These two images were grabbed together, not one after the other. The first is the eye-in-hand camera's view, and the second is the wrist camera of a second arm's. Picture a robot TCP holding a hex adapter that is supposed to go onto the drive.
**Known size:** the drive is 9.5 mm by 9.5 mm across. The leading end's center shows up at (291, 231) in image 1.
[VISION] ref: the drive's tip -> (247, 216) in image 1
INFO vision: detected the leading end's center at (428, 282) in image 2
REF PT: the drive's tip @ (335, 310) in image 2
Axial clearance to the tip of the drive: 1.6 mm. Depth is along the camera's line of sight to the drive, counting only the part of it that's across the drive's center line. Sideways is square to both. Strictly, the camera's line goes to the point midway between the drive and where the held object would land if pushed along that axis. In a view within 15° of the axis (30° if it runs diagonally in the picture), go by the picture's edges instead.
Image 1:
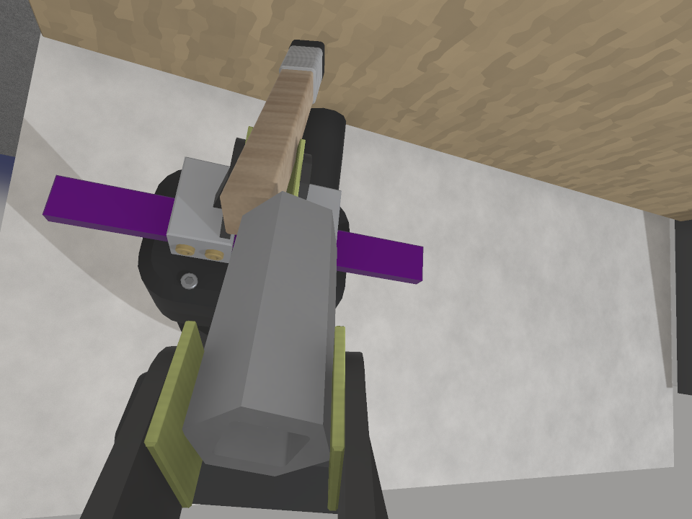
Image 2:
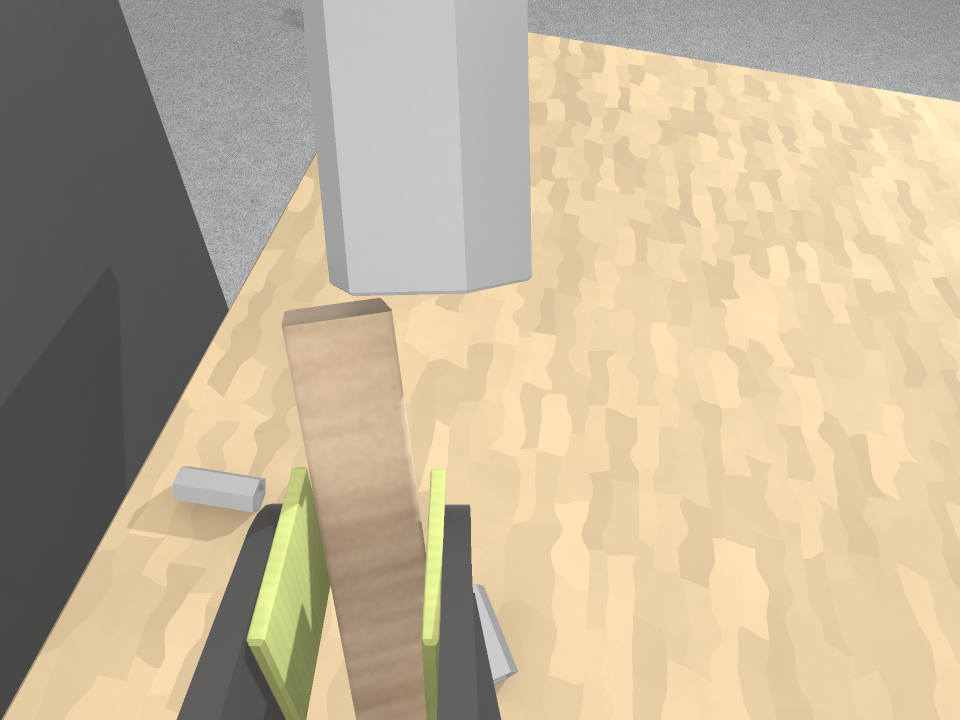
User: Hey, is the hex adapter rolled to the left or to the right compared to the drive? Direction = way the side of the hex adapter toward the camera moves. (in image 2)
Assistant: left

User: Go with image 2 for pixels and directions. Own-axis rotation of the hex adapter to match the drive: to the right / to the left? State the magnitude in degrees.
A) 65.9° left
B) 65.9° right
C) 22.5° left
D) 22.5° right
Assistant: D

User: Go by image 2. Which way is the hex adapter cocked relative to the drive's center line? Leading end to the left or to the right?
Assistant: left
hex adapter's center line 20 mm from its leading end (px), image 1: (279, 311)
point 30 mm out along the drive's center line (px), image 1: (198, 343)
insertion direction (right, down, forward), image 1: [0.07, -0.68, 0.73]
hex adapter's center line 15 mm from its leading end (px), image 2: (418, 111)
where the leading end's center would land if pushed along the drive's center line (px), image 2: (430, 299)
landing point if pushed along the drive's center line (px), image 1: (292, 226)

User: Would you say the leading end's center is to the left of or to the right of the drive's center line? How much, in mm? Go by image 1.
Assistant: right, 8.8 mm

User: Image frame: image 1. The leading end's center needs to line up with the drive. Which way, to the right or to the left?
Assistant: left
